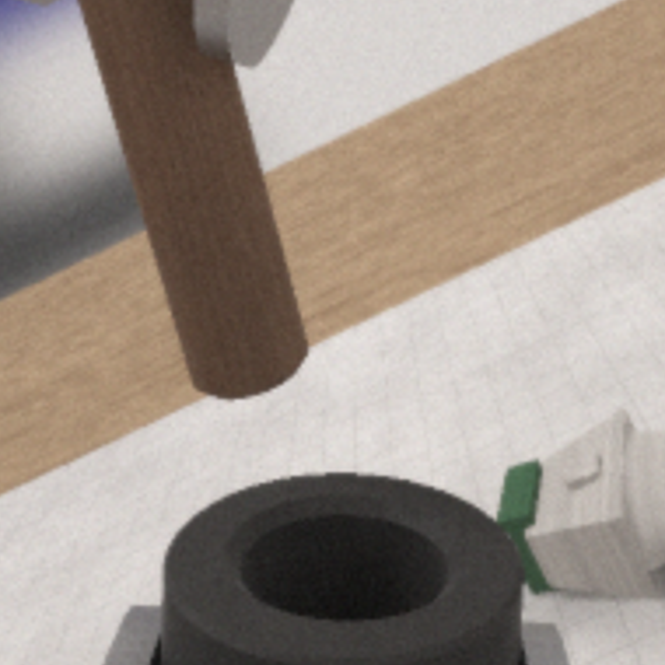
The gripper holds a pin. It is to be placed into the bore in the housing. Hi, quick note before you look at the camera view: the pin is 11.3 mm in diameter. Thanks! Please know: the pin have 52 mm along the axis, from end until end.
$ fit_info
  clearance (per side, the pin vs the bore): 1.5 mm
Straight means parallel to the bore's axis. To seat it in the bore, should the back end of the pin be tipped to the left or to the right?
right
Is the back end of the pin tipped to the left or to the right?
left
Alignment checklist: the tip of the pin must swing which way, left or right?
left
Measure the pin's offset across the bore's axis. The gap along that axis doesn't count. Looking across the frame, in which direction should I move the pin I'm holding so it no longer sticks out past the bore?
To the right.
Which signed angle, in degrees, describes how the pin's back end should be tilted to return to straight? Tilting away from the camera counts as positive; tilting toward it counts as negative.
+5°
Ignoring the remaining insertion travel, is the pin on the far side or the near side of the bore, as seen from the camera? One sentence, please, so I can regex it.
It is on the far side.
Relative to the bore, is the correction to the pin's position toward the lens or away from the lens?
Toward the lens
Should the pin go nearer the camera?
Yes
